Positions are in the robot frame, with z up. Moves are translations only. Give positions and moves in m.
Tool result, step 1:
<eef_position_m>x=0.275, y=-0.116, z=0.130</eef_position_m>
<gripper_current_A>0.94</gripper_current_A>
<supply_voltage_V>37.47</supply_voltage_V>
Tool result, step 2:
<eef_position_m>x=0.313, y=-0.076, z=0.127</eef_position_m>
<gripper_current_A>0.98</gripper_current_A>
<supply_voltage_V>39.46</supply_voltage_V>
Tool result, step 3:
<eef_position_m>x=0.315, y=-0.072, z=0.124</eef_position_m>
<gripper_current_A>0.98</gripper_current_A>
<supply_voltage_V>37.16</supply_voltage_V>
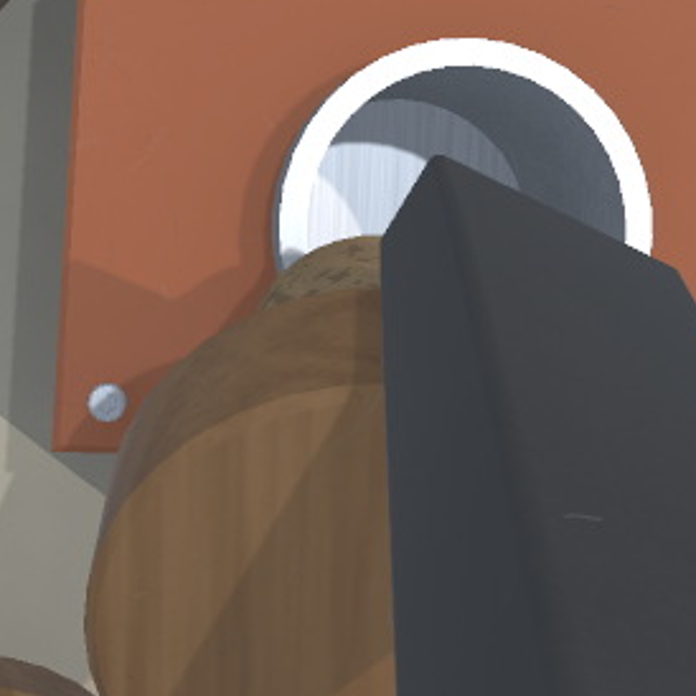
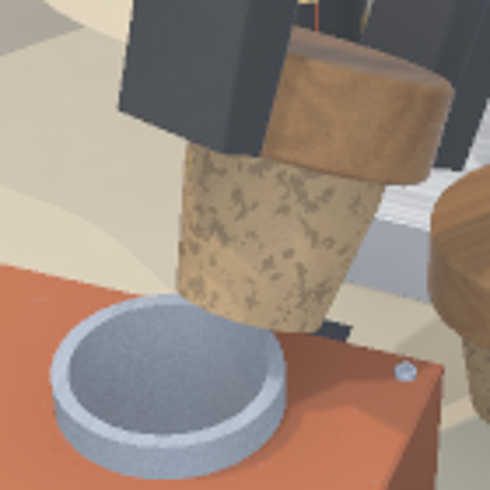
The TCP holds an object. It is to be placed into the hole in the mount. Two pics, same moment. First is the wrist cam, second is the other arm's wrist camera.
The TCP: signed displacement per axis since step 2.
x=0.002, y=0.004, z=-0.003
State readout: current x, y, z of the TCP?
x=0.315, y=-0.072, z=0.124
